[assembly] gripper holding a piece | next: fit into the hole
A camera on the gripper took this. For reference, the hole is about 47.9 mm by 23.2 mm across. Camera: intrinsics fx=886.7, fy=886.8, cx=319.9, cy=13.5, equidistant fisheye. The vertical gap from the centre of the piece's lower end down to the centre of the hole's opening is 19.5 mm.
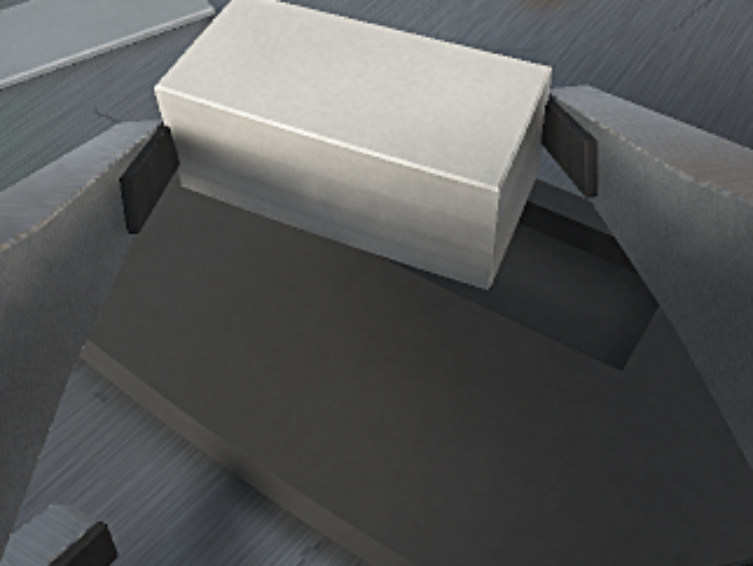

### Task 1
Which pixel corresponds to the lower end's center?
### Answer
(359, 182)
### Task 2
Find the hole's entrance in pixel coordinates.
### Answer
(518, 256)
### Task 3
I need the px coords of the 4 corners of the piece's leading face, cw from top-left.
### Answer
(256, 91), (538, 171), (488, 291), (182, 187)
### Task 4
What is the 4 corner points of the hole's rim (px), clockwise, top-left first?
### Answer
(431, 160), (681, 263), (622, 371), (354, 243)
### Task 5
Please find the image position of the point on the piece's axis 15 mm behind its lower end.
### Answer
(353, 107)
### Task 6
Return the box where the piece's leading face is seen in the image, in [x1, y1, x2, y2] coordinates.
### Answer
[182, 91, 538, 291]
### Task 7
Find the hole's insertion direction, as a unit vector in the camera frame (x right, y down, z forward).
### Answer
[0.09, 0.82, 0.56]
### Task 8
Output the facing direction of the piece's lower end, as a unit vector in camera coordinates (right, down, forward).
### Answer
[0.08, 0.78, 0.62]
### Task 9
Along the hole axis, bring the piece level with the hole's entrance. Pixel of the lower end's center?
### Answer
(367, 267)
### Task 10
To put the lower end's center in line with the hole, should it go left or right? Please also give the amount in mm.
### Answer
24.0 mm right
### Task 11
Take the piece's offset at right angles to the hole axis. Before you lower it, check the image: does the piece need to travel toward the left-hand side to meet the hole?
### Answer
No
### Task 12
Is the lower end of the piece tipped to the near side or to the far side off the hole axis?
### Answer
far side
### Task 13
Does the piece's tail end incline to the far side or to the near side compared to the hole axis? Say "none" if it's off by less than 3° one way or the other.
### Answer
near side
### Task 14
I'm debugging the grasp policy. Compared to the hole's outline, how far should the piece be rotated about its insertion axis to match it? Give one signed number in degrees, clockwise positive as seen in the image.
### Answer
11°
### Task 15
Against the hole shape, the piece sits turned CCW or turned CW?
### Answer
CCW
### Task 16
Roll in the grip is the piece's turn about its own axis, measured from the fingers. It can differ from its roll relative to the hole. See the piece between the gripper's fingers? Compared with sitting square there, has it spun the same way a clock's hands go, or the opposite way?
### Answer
It has spun the same way as a clock's hands, by 28°.
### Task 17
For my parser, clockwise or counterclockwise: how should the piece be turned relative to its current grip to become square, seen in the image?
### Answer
counterclockwise
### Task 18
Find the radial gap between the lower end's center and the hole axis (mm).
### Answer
24.1
